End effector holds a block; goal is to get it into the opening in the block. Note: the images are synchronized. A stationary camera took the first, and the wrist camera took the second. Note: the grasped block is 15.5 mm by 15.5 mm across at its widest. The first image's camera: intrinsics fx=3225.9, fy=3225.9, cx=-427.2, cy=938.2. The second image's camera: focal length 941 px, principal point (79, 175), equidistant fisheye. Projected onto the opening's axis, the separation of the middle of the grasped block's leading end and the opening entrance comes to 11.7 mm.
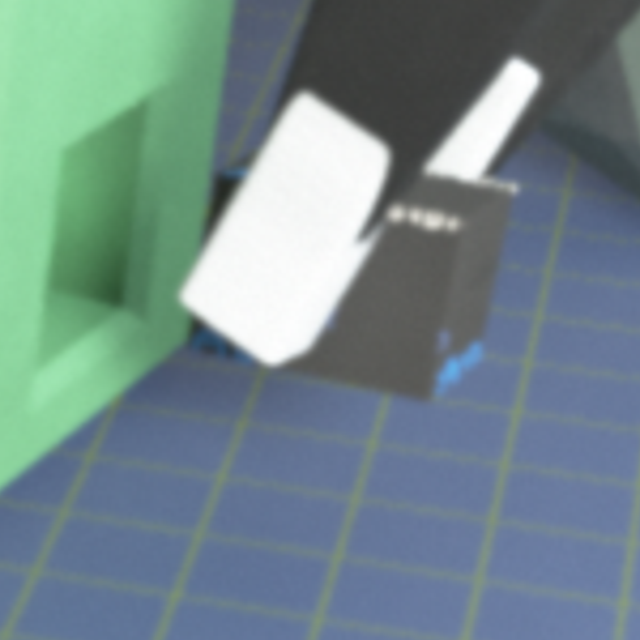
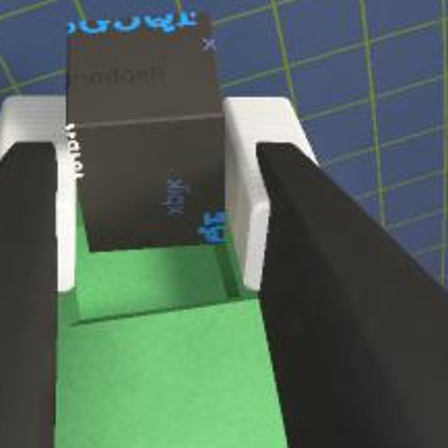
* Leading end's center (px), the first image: (228, 242)
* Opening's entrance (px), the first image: (104, 243)
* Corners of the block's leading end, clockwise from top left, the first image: (214, 171), (272, 139), (241, 309), (184, 348)
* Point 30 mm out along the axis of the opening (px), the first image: (423, 322)
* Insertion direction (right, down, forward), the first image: [-0.84, -0.32, 0.45]
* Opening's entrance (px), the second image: (147, 235)
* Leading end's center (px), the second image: (153, 196)
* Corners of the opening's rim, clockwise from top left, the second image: (60, 186), (207, 166), (241, 288), (80, 312)
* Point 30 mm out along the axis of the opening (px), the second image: (149, 68)
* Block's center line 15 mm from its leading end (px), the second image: (145, 110)
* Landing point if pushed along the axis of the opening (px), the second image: (152, 253)
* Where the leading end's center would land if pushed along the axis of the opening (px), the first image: (107, 213)
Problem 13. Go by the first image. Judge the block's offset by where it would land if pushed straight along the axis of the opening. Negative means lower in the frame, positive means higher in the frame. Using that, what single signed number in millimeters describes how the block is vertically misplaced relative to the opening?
+2.6 mm
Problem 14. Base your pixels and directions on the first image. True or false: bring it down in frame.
True
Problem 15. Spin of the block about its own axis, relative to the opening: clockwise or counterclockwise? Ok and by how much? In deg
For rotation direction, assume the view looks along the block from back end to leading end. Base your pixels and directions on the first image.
7° clockwise
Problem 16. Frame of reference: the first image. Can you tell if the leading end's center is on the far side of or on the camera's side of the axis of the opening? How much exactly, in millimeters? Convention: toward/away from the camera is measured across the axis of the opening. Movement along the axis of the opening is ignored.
1.2 mm to the camera's side
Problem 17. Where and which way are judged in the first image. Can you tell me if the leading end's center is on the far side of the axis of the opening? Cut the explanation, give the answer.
No
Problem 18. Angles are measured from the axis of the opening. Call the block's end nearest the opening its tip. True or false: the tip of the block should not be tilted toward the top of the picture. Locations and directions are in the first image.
False
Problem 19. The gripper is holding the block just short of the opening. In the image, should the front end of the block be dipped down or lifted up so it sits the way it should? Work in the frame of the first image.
up
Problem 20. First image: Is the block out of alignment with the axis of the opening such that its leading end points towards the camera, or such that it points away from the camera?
Towards
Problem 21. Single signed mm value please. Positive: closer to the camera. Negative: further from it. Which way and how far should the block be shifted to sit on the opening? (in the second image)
-2.8
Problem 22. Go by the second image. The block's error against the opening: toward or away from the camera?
Toward
